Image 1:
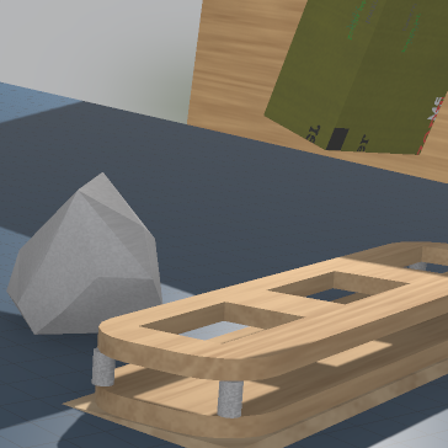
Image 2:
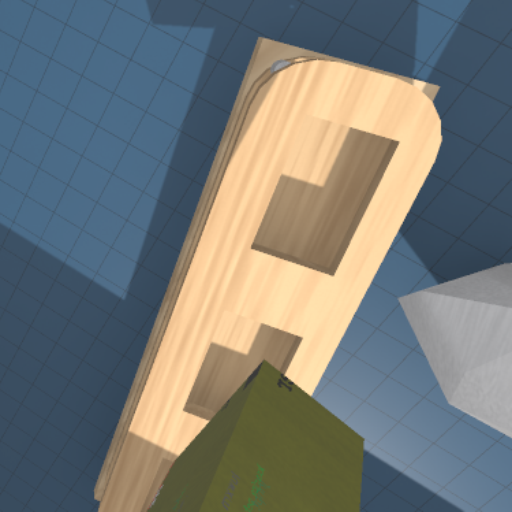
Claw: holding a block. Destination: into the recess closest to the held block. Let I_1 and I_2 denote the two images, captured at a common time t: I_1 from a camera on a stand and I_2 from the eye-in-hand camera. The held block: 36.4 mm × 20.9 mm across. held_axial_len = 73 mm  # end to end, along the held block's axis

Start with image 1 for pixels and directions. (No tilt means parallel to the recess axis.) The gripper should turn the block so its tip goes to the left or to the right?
So the tip goes to the right.

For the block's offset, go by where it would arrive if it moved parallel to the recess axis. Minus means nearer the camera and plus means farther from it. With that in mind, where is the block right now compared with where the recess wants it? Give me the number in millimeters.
-12.9 mm

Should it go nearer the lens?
No

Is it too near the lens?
Yes

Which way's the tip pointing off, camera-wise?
Away from the camera.

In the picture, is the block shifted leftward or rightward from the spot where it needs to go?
It's shifted leftward.

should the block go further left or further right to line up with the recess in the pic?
further right
